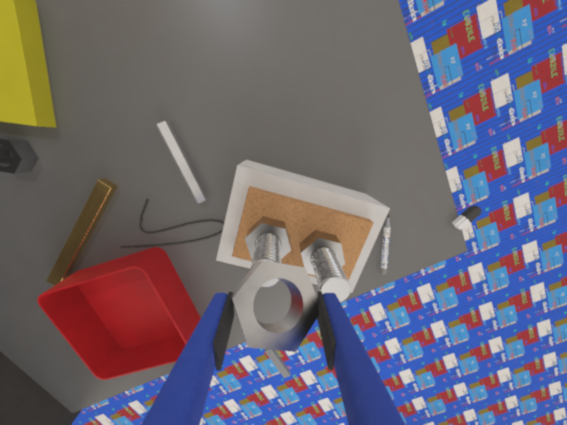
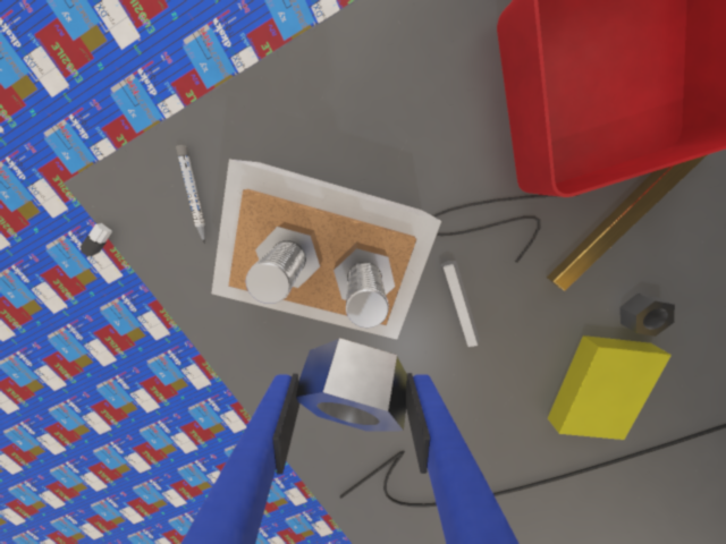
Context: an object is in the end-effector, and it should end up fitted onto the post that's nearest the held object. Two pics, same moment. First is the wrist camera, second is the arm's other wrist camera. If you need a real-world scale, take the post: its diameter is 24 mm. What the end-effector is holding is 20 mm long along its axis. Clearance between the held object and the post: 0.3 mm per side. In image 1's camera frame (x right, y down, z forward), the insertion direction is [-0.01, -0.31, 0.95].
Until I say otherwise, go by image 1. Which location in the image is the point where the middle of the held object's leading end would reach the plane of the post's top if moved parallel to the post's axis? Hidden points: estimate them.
[271, 265]
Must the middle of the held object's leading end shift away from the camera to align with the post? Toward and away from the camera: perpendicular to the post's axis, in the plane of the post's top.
Yes
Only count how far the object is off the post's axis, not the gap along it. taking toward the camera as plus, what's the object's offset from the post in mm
+7.7 mm
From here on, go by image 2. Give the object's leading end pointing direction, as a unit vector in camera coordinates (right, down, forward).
[0.23, -0.76, 0.61]
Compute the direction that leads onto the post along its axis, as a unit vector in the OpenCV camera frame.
[-0.01, -0.33, 0.94]
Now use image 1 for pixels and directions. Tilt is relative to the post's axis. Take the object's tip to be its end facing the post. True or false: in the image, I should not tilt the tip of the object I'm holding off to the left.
True
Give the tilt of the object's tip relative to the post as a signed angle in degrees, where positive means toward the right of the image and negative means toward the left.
-11°
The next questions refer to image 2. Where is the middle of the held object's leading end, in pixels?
[359, 364]
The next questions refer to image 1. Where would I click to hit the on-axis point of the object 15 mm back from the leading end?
[276, 303]
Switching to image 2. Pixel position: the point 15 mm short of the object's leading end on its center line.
[351, 399]
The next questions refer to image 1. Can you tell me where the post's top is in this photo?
[265, 274]
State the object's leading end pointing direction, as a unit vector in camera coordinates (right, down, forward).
[-0.24, 0.23, 0.94]
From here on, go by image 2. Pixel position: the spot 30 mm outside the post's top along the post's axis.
[369, 339]
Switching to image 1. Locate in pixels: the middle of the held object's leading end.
[270, 300]
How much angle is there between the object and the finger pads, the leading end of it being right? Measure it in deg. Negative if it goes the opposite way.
-14
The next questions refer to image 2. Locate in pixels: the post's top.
[367, 309]
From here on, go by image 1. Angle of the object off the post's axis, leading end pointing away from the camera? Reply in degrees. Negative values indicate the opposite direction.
33
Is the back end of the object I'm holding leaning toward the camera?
Yes.
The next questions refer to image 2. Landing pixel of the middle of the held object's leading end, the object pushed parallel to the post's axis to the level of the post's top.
[358, 321]
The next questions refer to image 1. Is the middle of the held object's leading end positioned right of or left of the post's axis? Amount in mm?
Right, 4.0 mm
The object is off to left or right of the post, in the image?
Right
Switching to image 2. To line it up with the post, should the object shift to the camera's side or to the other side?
the camera's side
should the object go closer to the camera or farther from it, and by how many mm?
closer to the camera, 7.1 mm
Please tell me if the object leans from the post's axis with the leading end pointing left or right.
Right
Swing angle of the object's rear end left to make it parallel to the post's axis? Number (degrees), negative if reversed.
-15
